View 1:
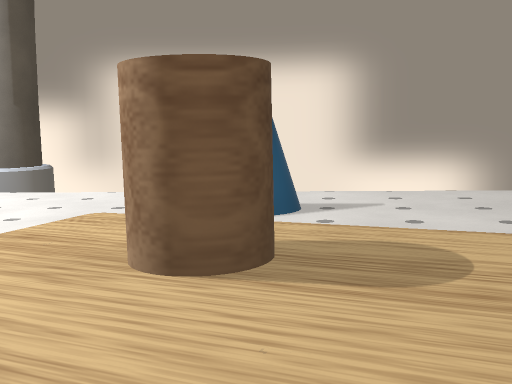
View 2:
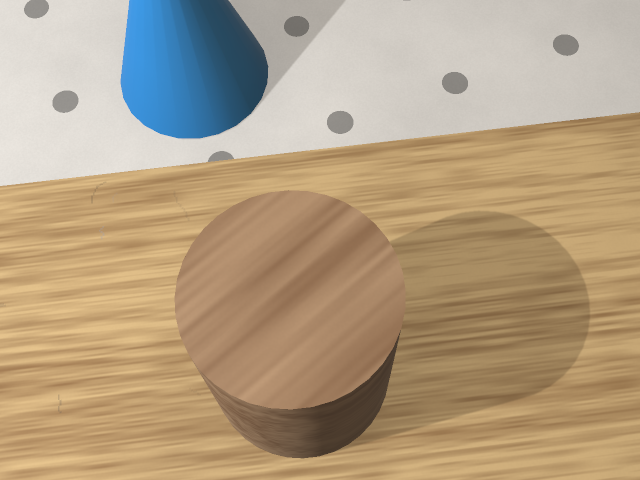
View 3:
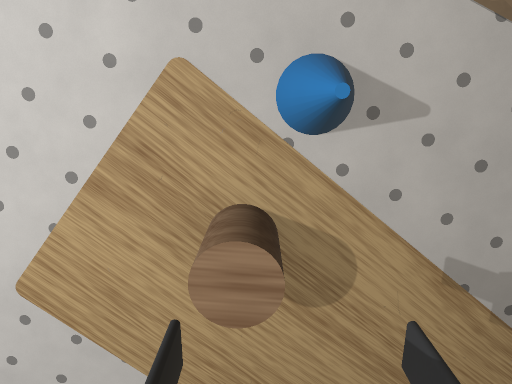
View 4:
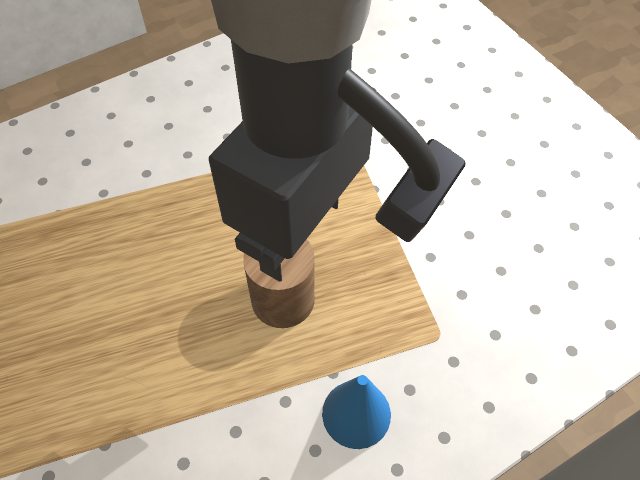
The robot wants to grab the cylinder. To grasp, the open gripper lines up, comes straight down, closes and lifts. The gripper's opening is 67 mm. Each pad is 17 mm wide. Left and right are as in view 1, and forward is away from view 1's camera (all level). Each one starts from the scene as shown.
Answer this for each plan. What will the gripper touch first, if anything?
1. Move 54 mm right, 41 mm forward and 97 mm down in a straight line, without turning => Nothing
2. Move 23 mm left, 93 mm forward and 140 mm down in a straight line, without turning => The plastic cone
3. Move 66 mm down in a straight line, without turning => Nothing
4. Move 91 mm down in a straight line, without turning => Nothing
